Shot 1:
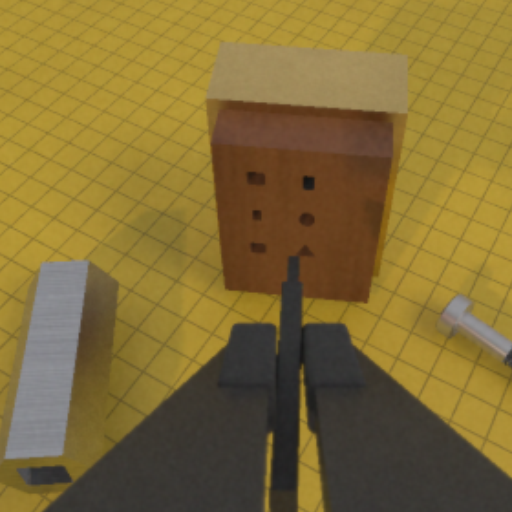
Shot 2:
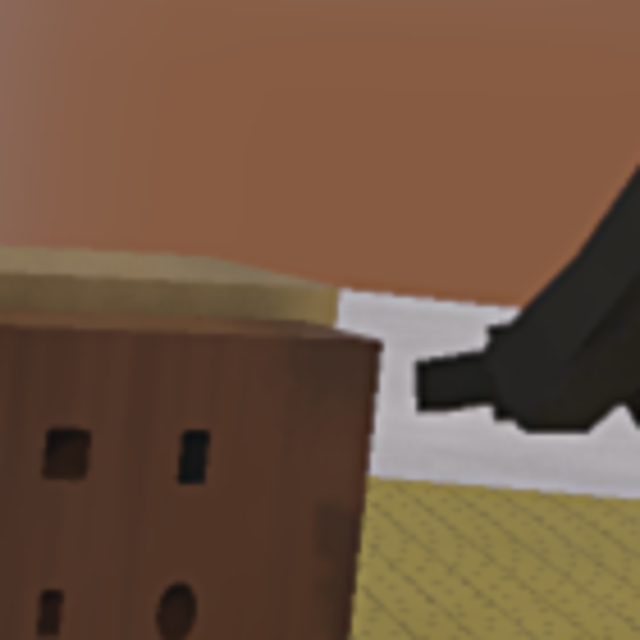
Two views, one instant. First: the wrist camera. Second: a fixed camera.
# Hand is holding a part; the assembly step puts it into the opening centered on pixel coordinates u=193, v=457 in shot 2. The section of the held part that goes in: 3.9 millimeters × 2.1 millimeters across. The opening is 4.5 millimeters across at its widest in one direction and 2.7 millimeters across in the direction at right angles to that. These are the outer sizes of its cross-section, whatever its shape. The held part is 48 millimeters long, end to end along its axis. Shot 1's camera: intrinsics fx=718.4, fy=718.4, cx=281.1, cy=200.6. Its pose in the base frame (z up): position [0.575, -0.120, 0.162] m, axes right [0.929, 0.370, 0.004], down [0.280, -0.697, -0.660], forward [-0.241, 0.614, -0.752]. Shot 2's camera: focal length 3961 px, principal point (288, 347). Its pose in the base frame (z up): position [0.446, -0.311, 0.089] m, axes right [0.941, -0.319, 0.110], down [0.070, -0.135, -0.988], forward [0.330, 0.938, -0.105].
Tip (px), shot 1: (293, 264)
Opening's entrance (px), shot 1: (308, 183)
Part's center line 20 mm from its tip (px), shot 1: (290, 343)
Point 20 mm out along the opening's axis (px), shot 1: (300, 256)
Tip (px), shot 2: (424, 387)
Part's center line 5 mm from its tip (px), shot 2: (470, 380)
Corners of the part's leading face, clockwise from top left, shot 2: (411, 360), (434, 360), (437, 414), (415, 415)
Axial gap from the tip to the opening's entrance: 29.5 mm
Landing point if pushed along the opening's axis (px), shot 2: (202, 328)
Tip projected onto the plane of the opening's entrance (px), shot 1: (307, 149)
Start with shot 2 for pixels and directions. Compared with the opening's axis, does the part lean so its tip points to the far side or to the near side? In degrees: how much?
0°
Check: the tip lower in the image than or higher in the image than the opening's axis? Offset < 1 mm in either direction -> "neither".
Higher
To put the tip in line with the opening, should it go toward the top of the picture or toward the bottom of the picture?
Down
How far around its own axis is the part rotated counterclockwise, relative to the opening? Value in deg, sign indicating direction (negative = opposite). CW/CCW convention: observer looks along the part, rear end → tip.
1
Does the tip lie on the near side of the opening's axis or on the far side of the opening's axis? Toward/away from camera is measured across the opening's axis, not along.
Near side
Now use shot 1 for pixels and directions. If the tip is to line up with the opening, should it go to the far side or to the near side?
Far side
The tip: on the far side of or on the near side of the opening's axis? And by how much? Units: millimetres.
10.2 mm to the near side
